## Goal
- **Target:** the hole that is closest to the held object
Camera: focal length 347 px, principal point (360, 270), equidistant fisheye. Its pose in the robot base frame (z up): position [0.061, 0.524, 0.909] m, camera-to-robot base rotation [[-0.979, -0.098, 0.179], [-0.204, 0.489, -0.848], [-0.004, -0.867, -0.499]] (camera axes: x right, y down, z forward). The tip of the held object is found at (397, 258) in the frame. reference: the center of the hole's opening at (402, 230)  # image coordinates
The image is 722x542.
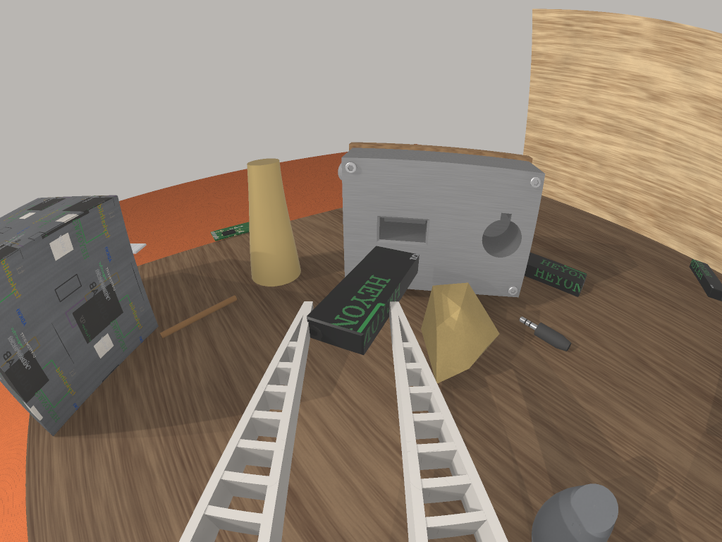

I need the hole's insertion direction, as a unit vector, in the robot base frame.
[0.04, -1.00, 0.00]

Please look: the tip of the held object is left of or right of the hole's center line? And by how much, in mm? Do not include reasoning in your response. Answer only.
0.8 mm left

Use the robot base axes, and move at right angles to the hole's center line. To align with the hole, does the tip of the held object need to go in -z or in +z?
+z

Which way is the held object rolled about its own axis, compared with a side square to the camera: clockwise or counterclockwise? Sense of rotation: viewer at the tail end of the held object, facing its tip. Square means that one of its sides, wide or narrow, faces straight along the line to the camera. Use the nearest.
Counterclockwise

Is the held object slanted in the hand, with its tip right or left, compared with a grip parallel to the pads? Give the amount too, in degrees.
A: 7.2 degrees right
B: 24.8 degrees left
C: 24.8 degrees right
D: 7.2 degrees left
C

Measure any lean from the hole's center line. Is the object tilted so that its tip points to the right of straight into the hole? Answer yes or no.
yes

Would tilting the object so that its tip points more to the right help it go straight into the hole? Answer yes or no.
no

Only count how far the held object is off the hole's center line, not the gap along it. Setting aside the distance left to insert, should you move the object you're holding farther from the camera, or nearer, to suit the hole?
Nearer

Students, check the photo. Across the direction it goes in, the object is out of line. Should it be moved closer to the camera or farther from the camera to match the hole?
Closer
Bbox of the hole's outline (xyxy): [378, 218, 427, 243]
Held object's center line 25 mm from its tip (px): (380, 280)
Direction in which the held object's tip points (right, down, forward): [0.42, -0.45, 0.79]
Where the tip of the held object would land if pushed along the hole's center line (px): (399, 241)
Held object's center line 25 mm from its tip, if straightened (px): (393, 282)
